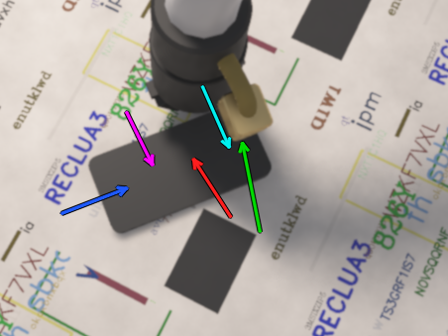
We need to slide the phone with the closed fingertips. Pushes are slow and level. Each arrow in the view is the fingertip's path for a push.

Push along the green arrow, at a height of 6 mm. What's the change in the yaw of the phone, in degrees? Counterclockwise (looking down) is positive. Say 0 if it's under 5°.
27
